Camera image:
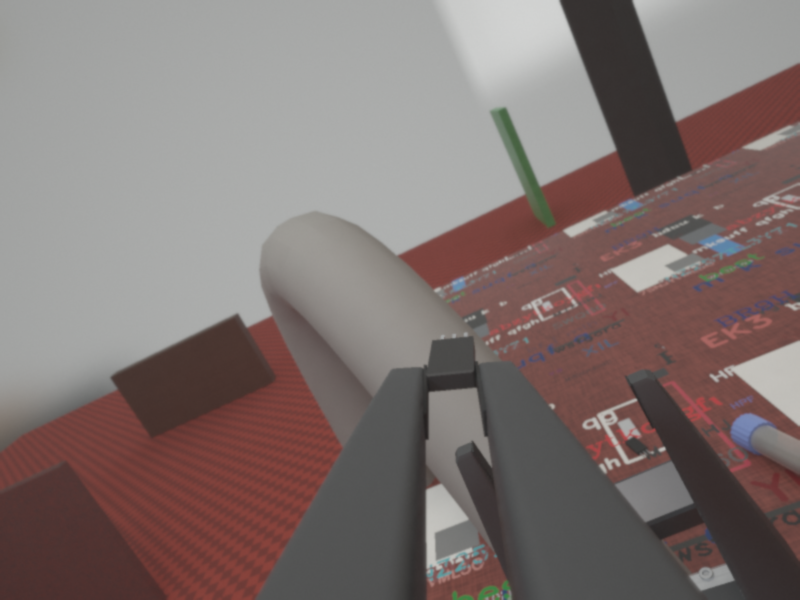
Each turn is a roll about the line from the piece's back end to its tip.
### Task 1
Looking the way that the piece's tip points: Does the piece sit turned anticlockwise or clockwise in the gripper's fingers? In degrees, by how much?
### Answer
4 degrees anticlockwise
